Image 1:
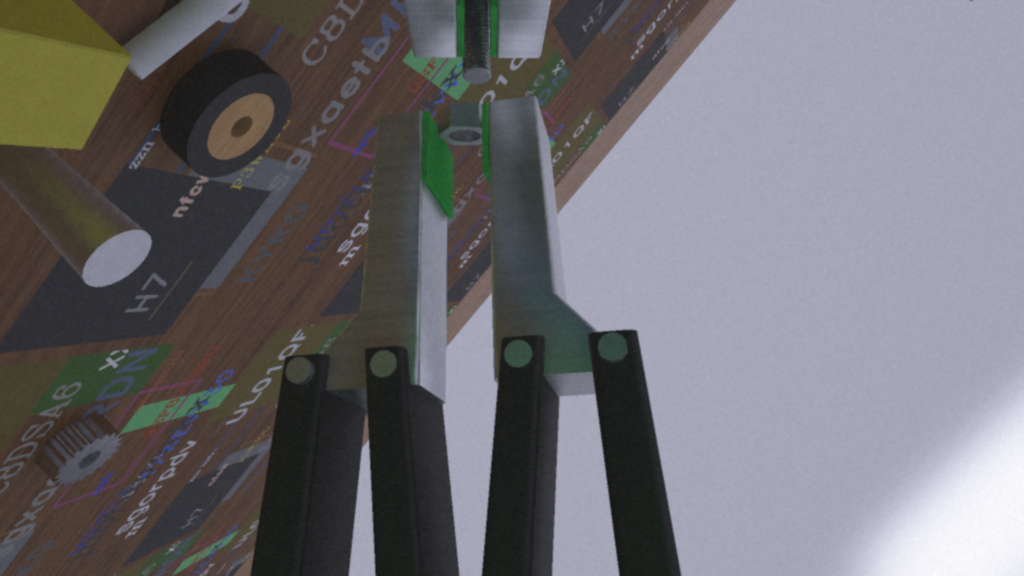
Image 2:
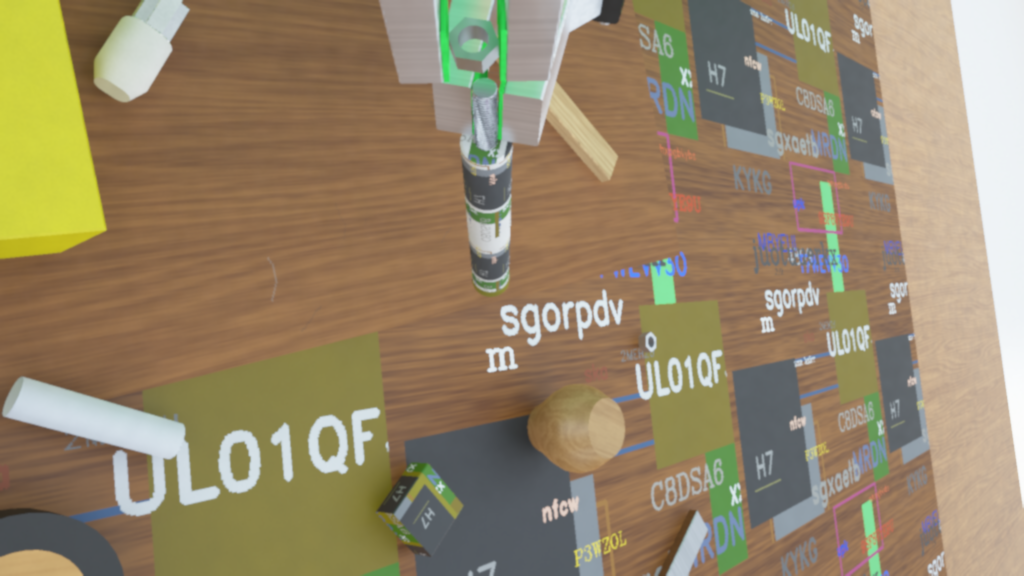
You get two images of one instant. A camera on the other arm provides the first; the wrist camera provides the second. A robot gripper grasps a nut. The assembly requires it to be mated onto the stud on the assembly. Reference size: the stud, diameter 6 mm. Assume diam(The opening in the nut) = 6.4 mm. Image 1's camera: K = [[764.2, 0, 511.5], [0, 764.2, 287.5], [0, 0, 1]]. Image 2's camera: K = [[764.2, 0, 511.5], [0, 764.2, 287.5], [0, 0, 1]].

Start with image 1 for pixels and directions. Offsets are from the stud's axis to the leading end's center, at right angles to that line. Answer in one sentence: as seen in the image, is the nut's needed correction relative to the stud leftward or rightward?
Its needed correction is rightward.
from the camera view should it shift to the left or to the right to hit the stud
to the right
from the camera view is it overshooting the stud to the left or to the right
to the left
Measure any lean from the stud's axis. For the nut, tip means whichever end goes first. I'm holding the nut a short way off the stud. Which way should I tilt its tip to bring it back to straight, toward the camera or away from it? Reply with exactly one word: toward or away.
away
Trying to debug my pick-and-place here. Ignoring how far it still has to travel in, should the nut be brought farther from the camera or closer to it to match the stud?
Farther
